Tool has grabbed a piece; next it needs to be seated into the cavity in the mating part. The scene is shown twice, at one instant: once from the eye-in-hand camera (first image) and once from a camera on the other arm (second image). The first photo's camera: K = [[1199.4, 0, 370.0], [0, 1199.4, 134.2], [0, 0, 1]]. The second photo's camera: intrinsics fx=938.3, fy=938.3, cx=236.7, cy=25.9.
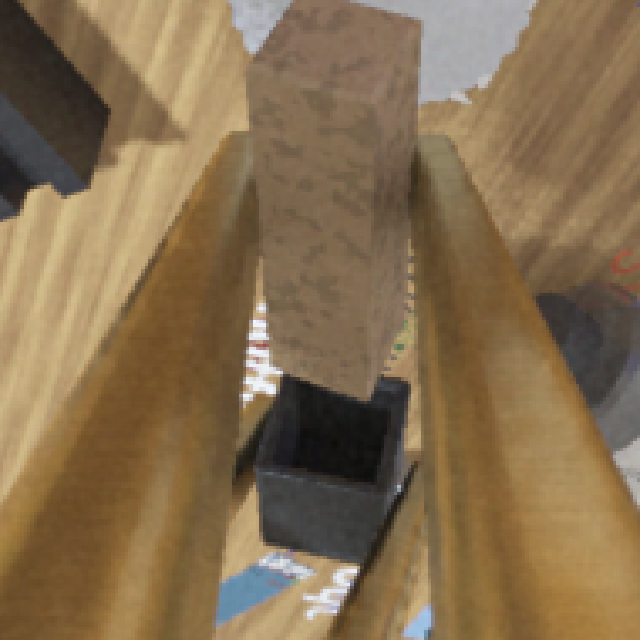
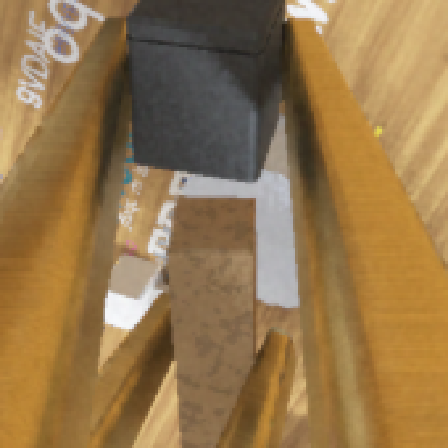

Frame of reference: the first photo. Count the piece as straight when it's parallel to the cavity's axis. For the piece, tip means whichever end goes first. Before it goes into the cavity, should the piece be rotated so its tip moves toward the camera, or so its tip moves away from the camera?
It should be rotated so its tip moves away from the camera.

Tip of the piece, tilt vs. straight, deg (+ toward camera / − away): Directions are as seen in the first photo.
2°

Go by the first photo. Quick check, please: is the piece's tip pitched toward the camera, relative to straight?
Yes

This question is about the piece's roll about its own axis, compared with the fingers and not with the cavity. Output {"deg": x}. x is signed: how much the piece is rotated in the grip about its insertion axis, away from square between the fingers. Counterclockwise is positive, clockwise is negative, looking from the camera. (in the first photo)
{"deg": -22}

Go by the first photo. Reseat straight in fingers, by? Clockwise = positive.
-22°

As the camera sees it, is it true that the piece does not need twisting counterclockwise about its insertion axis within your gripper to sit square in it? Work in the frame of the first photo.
No

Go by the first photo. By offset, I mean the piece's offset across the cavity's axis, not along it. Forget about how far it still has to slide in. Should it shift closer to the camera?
Yes

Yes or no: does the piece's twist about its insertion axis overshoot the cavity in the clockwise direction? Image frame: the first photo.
Yes

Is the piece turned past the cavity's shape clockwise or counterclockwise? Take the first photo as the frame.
clockwise
